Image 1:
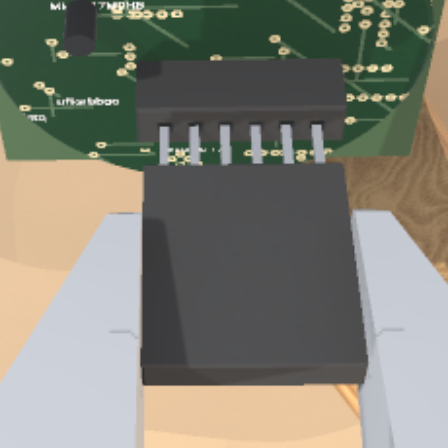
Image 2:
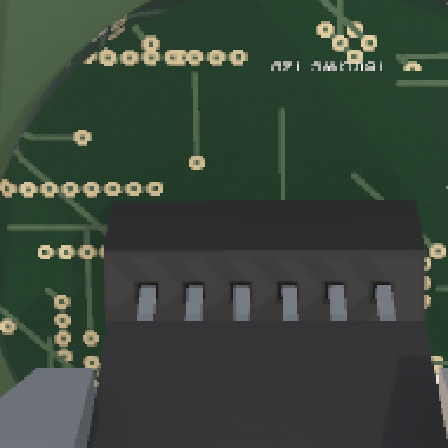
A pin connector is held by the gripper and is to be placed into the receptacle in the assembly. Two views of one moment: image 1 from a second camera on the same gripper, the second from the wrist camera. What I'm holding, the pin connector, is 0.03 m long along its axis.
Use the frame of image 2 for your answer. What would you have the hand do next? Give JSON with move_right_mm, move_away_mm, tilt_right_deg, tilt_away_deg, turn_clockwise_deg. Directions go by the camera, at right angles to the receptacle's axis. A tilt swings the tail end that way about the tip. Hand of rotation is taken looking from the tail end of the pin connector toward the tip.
{"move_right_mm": -0.1, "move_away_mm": 0.1, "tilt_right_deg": 0, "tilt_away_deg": 0, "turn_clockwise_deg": 0}
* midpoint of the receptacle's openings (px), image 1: x=240, y=126
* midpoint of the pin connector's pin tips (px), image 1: x=239, y=128
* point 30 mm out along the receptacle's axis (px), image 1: x=254, y=372
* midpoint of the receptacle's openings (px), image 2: x=264, y=292
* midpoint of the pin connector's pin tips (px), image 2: x=265, y=292
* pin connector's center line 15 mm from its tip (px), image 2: x=267, y=431
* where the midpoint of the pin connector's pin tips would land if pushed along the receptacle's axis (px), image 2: x=265, y=291
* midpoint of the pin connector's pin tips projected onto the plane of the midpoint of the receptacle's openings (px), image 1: x=239, y=127
